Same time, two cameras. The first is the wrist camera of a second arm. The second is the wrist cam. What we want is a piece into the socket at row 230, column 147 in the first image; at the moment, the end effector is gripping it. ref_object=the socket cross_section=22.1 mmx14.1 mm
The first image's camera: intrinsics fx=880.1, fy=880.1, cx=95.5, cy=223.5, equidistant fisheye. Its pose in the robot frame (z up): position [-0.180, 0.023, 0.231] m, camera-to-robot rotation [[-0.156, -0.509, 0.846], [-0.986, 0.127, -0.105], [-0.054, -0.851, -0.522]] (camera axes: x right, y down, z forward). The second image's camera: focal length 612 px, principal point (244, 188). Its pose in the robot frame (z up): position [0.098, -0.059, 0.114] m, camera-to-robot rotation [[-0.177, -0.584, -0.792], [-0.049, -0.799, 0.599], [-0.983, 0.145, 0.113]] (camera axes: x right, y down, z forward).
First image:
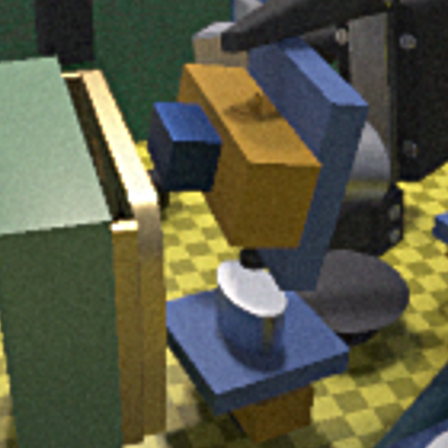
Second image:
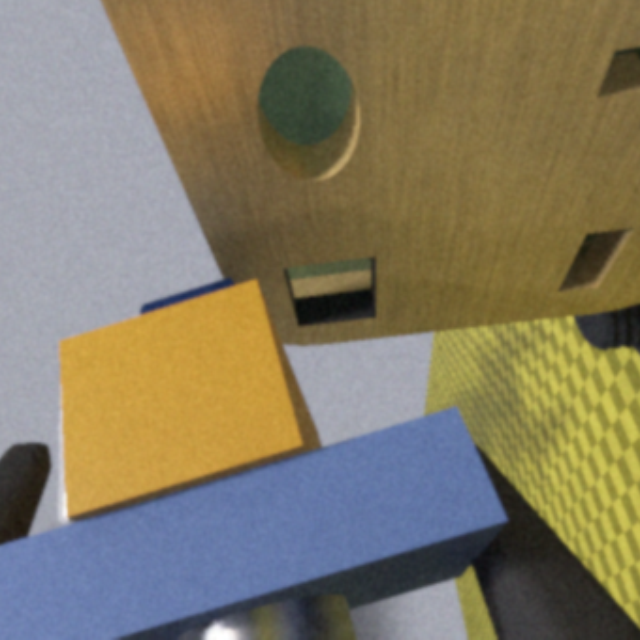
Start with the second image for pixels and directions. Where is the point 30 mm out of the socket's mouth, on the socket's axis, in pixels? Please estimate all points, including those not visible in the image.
(363, 494)
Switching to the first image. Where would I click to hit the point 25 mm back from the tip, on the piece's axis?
(252, 149)
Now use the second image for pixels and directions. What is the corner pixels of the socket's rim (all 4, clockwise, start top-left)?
(282, 268), (375, 256), (376, 317), (298, 327)
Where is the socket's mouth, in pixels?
(333, 294)
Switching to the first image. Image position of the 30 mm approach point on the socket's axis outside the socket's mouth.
(260, 215)
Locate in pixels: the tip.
(158, 145)
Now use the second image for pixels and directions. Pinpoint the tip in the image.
(204, 320)
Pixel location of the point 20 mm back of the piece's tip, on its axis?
(231, 451)
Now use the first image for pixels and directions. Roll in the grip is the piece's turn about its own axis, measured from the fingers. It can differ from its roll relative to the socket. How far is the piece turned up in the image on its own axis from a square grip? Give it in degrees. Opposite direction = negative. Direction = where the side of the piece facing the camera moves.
-12
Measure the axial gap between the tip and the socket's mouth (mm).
5 mm
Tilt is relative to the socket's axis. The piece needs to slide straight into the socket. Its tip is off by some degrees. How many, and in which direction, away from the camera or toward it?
6 degrees, toward the camera.
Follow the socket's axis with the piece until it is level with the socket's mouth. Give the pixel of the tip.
(139, 147)
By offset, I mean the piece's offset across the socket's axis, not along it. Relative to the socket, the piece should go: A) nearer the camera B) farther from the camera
B
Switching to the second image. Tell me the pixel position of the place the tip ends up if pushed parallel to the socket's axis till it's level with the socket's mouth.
(204, 293)
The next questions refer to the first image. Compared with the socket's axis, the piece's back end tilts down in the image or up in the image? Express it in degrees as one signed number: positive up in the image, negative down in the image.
-9
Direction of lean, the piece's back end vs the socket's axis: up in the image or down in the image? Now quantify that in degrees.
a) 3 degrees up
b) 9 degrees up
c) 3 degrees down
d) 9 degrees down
d
